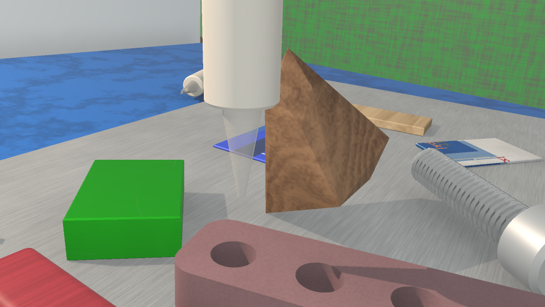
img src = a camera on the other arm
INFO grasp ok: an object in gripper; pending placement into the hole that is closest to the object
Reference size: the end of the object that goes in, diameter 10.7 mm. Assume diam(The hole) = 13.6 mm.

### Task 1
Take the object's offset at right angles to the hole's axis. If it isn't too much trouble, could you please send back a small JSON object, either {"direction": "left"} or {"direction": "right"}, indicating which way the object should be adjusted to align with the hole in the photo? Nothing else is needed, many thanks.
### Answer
{"direction": "left"}

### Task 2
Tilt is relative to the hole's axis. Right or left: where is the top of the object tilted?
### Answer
left

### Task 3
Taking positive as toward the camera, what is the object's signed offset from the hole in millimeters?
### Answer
+1 mm

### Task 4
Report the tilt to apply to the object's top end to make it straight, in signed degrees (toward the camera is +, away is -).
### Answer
+2°

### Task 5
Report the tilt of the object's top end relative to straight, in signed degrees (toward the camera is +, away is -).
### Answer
-2°
